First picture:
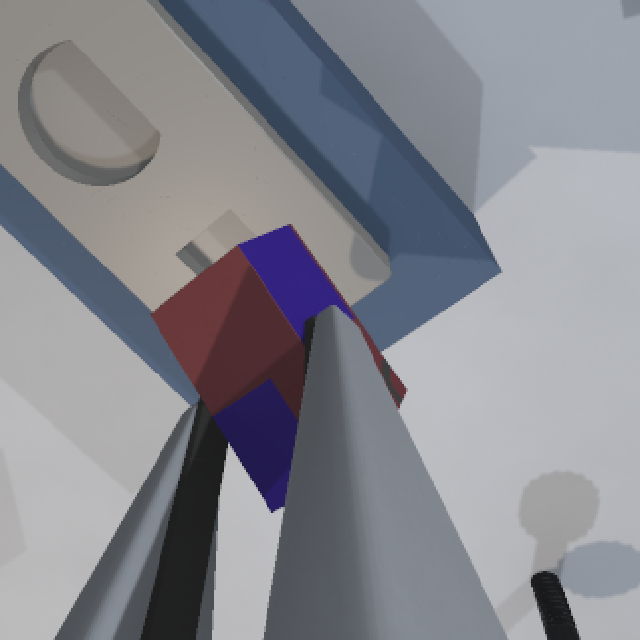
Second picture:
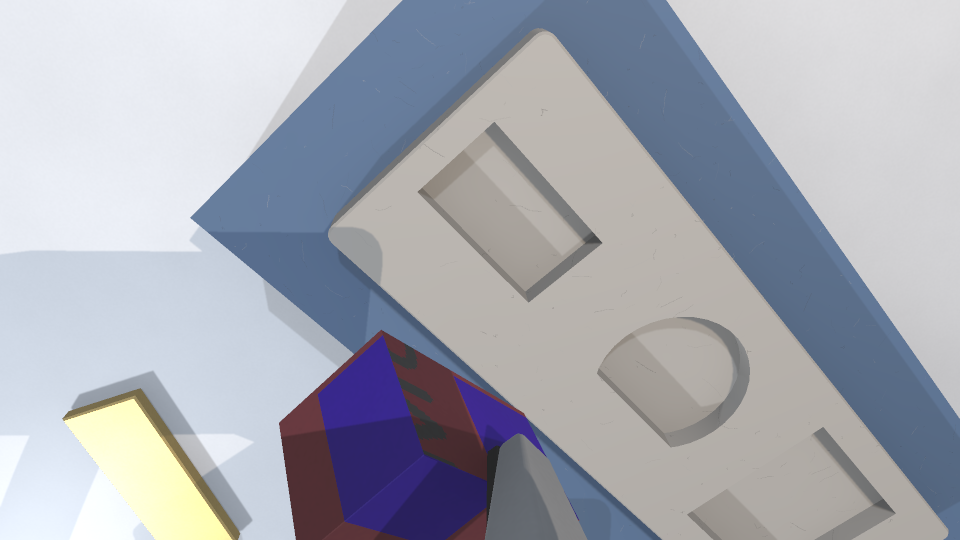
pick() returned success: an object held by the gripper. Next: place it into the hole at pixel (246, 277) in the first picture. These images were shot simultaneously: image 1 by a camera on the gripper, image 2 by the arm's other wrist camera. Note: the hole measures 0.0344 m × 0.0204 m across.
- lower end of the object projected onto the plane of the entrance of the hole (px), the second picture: (420, 286)
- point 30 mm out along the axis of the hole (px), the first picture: (220, 347)

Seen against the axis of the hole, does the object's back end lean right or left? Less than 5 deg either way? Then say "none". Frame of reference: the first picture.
left

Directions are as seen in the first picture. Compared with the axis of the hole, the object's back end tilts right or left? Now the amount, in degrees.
left, 20 deg
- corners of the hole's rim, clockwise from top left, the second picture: (417, 191), (494, 121), (602, 243), (528, 302)

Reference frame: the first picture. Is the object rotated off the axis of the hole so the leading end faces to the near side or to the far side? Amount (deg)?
far side, 9 deg

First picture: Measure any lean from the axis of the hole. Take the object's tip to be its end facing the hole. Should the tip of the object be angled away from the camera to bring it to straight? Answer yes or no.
no
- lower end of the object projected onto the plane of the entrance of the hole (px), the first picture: (320, 229)

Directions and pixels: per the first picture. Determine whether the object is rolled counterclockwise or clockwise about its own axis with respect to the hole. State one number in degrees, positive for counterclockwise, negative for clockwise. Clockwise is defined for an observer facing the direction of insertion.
0
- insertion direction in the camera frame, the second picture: [-0.05, -0.42, 0.90]
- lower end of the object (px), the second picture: (412, 416)
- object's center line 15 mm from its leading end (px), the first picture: (269, 365)

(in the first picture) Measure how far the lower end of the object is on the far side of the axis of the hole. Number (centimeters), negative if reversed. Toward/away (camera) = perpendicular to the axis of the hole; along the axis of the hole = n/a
-1.9

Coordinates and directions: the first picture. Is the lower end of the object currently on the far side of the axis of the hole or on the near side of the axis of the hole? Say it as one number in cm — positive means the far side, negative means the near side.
-1.9
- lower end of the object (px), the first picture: (305, 332)
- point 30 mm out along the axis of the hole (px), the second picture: (532, 282)
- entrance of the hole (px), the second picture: (512, 218)
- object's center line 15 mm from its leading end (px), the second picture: (442, 503)
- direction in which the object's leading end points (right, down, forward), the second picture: [-0.34, -0.60, 0.73]

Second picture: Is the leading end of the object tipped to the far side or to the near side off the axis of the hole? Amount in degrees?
near side, 15 deg

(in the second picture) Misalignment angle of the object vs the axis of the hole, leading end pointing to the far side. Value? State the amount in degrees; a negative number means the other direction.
-15
